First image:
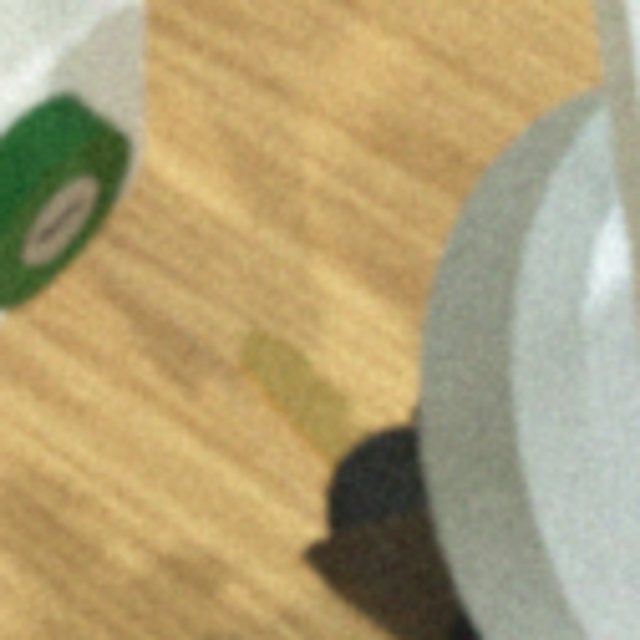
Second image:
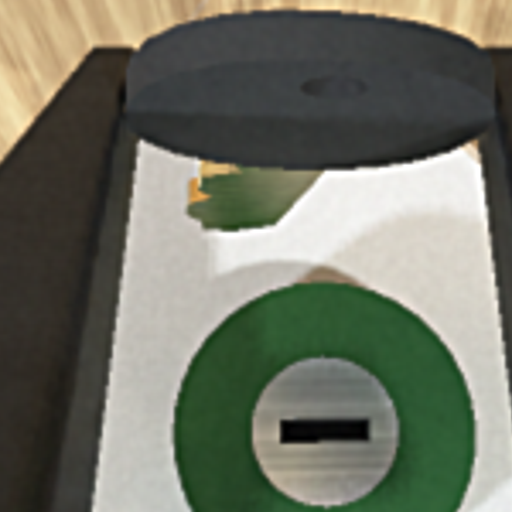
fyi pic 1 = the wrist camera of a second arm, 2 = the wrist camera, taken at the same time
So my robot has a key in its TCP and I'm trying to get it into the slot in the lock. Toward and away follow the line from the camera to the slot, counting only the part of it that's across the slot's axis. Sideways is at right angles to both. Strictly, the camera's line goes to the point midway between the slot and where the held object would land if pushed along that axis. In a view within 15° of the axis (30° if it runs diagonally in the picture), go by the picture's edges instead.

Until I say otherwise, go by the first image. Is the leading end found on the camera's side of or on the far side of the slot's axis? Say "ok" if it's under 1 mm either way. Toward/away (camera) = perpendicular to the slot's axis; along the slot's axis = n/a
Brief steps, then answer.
Leading end at [248, 333], slot at [60, 221]
Gap along the axis ≈ 25.8 mm
Pushed straight in, it lands at [110, 224]
Its miss has a component of 42.4 px away from the camera
Scale that way ≈ 2.47 px/mm
Offset = 42.4 / 2.47 = 17.2 mm
Answer: far side
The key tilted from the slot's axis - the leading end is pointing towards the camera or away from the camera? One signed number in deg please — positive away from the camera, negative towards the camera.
7
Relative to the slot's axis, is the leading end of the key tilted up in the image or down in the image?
up
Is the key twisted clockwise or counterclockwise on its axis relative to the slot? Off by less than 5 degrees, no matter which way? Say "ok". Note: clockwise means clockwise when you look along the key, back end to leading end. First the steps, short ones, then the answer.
Across its leading end, its midline runs from [241, 338] to [255, 328]
Matched to the slot, that would run from [241, 338] to [255, 327]
So it's rolled about 2° clockwise
Answer: ok
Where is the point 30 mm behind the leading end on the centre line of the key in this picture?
[395, 490]
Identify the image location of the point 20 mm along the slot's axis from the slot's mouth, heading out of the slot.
[169, 309]
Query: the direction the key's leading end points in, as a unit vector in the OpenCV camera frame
[-0.62, -0.55, 0.56]
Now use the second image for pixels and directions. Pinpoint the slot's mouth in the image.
[325, 430]
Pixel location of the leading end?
[218, 219]
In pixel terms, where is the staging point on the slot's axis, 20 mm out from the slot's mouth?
[340, 398]
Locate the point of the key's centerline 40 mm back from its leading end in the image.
[334, 65]
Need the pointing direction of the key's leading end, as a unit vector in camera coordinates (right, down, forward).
[-0.23, 0.29, 0.93]
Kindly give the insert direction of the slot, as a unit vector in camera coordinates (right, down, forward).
[-0.05, 0.34, 0.94]
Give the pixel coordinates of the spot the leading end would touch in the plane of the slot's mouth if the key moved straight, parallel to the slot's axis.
[220, 289]
